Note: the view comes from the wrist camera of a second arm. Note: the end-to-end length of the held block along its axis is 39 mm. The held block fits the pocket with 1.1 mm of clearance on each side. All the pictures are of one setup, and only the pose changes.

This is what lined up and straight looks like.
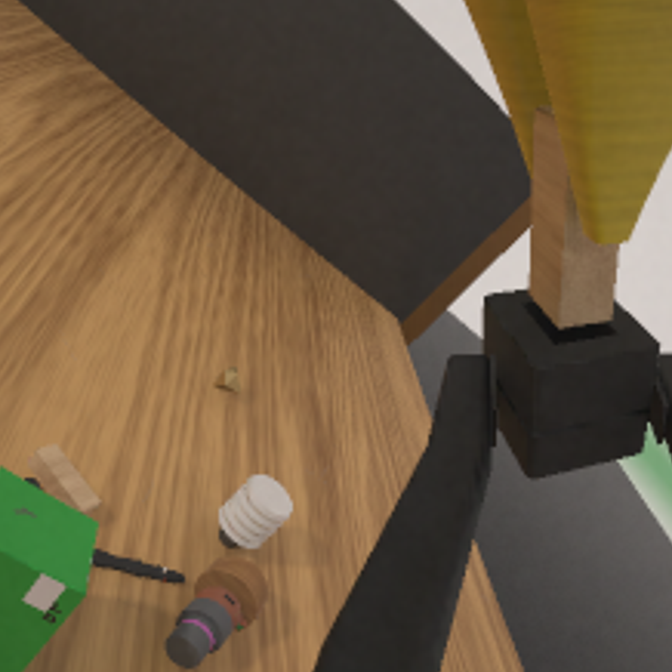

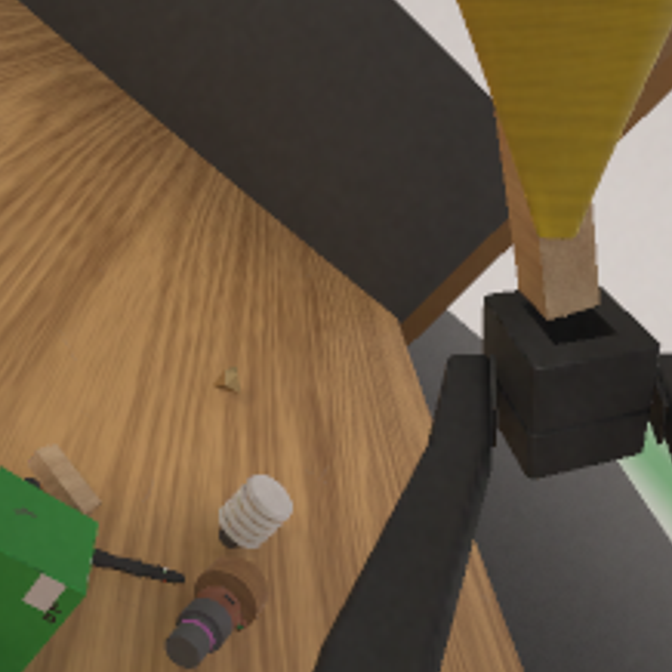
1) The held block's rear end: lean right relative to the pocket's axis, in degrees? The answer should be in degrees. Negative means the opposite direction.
-7.9
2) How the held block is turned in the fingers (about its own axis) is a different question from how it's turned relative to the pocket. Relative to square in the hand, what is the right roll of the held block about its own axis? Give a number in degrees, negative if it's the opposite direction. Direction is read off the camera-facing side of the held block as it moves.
22.5
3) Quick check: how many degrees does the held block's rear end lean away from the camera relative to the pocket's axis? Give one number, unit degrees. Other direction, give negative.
-1.9
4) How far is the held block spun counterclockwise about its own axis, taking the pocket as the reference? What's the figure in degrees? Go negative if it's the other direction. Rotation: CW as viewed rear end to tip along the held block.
0.8

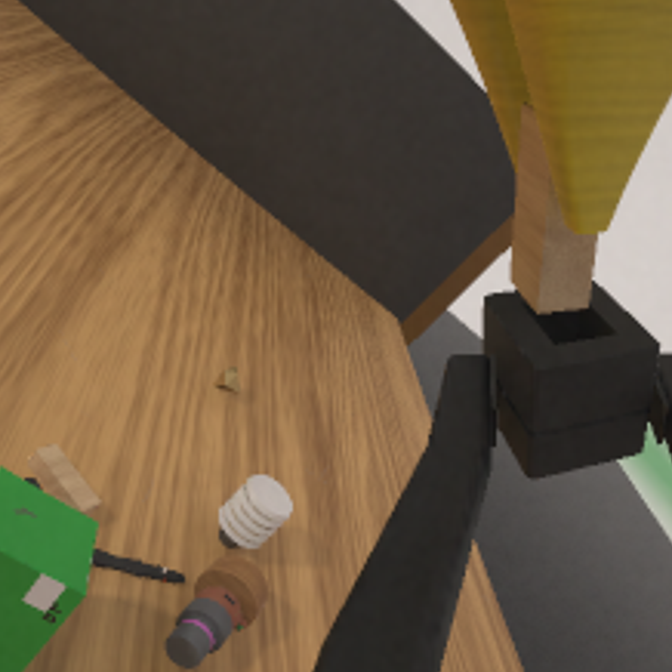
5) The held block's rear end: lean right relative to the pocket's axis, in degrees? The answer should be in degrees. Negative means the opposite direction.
2.6
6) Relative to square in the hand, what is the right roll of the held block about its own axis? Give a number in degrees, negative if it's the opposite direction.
0.7
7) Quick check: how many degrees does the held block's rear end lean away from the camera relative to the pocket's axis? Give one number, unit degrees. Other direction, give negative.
0.0
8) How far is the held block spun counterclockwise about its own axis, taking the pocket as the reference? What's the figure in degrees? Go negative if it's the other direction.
0.7

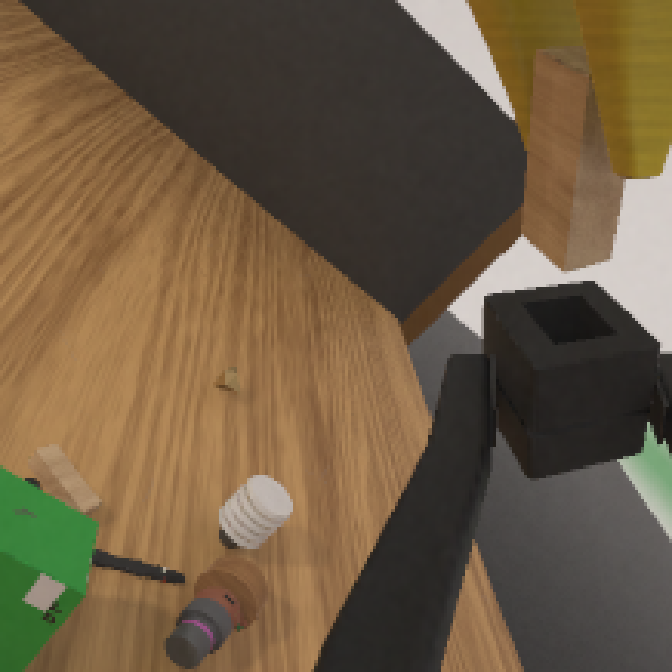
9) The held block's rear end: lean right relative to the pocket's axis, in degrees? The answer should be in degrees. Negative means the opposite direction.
3.7
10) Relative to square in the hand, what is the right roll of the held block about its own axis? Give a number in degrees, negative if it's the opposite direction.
-0.7
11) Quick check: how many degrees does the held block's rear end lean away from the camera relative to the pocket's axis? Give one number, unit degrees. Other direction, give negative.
-10.1
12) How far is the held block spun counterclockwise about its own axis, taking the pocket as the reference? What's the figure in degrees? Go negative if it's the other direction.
11.1

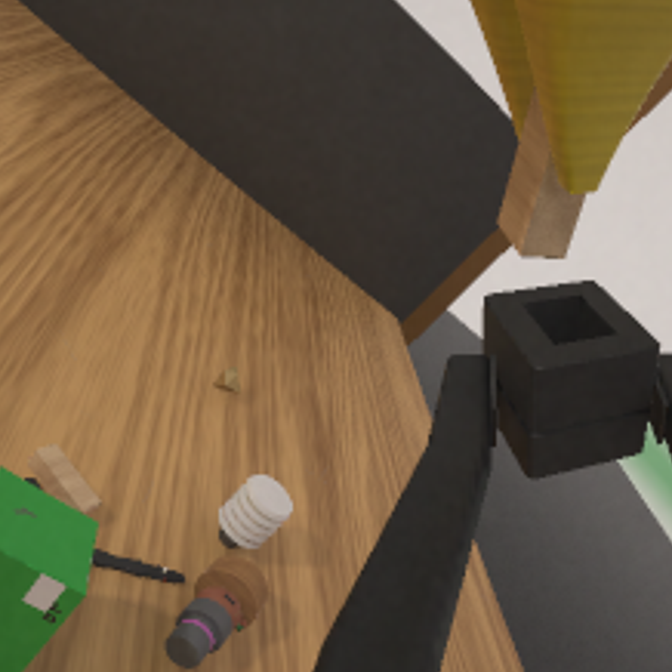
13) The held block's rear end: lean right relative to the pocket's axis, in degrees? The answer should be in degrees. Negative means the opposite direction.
13.6
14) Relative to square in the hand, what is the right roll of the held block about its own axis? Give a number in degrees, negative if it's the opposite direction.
-0.8
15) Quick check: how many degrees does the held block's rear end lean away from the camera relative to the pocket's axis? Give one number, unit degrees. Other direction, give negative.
-2.6
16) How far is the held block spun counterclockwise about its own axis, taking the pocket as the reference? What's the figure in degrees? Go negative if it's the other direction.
0.7
